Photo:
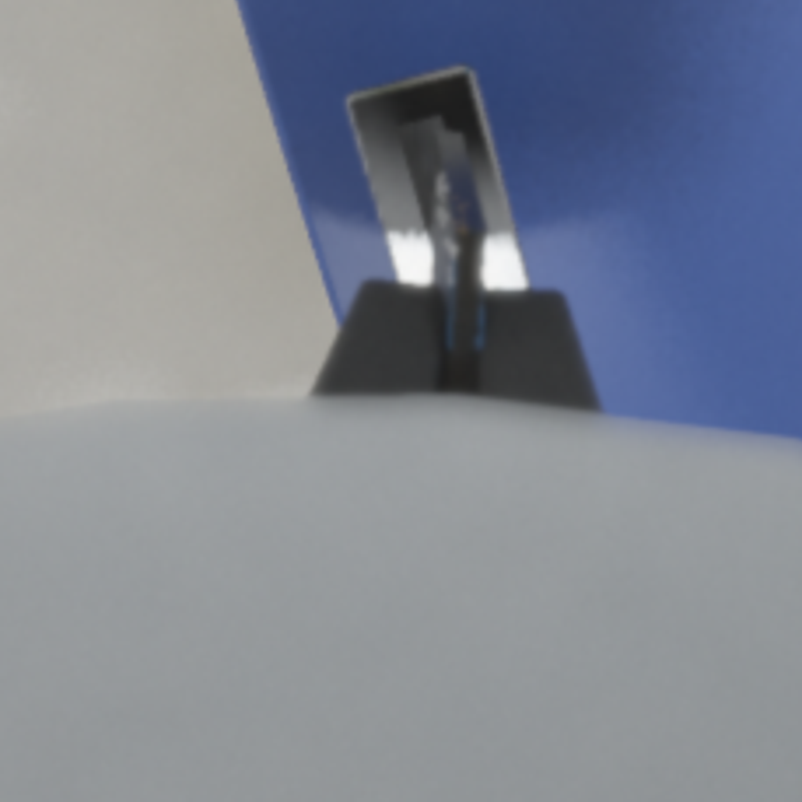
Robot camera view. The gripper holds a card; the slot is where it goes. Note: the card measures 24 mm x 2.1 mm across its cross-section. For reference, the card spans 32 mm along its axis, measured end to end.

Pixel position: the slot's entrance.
(455, 254)
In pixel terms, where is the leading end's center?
(441, 269)
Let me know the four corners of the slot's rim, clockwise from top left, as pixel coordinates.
(396, 126), (440, 115), (511, 374), (470, 384)
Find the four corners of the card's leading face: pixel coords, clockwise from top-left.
(436, 131), (461, 132), (447, 400), (423, 399)
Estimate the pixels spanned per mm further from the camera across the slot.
10.3
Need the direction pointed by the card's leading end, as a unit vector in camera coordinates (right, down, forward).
[-0.09, -0.29, 0.95]
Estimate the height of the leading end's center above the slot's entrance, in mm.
6.8 mm
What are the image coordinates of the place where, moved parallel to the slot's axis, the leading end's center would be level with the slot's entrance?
(442, 241)
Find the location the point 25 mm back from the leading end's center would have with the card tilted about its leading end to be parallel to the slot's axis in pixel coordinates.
(439, 405)
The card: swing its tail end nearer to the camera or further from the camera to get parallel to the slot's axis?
further
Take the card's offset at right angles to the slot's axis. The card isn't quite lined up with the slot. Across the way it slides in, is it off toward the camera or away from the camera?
toward
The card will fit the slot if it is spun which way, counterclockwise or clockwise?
counterclockwise
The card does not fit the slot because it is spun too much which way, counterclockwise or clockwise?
clockwise
